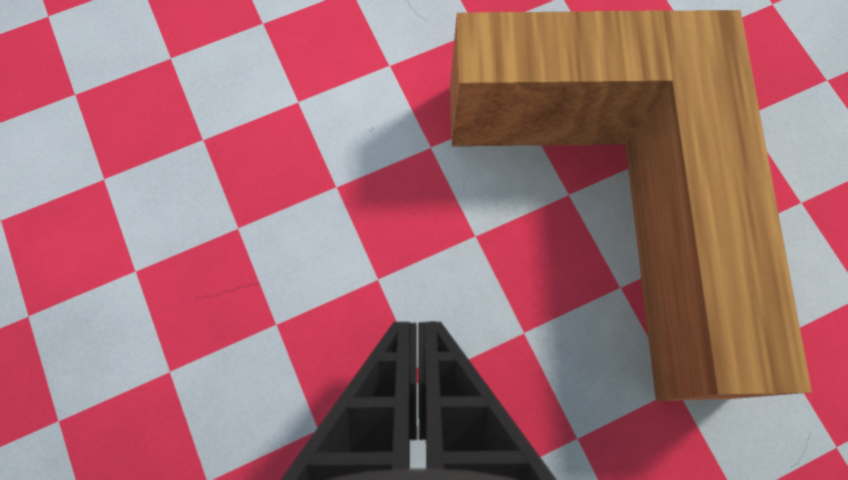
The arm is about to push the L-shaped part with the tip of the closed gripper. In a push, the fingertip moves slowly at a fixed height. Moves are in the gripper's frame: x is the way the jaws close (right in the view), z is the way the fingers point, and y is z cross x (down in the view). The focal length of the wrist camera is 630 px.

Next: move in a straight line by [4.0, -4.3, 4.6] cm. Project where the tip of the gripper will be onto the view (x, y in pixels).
[587, 74]

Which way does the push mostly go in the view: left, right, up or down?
up

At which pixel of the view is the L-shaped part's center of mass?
[642, 163]

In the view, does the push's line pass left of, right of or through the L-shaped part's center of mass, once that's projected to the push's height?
Left of it

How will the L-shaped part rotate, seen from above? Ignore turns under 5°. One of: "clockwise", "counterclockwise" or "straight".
clockwise
